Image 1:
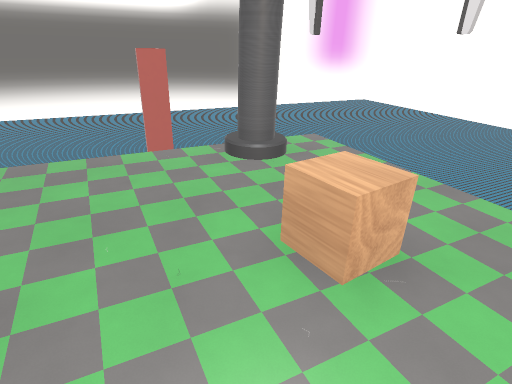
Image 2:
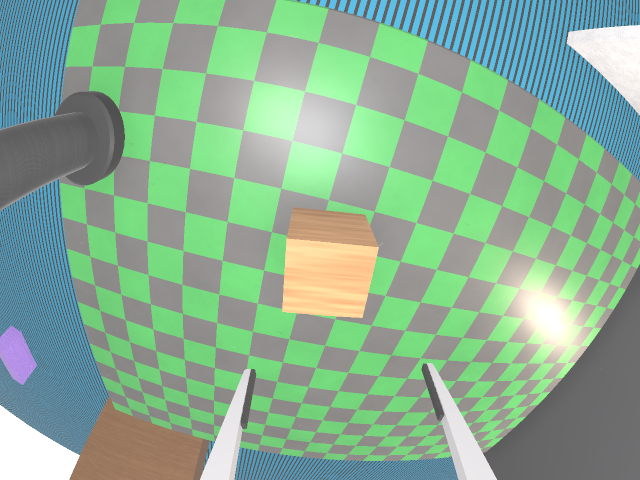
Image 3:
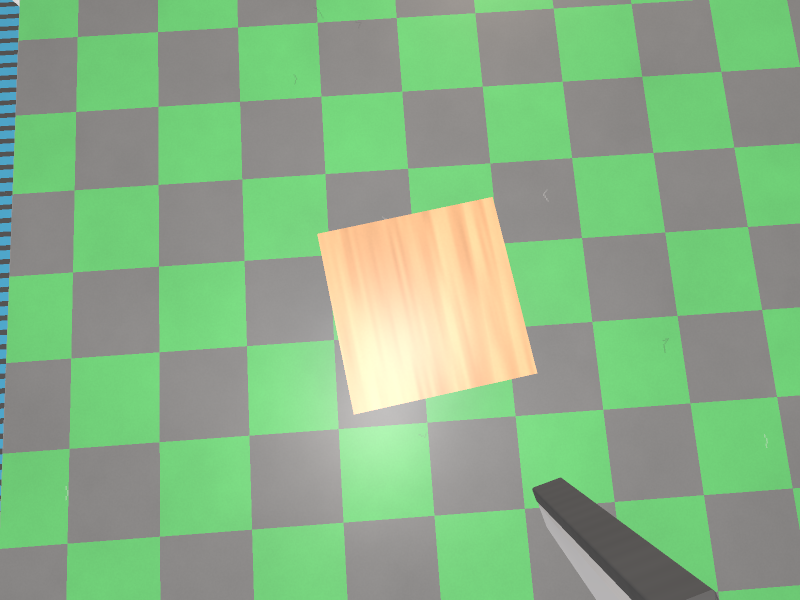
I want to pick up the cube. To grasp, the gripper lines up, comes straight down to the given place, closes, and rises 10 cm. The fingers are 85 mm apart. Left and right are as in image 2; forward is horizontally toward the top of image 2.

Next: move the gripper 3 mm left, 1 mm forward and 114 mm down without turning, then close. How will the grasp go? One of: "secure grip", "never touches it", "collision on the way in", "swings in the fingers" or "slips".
secure grip

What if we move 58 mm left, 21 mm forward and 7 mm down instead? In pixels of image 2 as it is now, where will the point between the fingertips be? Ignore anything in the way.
(222, 330)

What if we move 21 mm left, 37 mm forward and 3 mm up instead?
(293, 322)

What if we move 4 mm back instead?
(339, 377)

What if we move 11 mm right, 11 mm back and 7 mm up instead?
(360, 394)
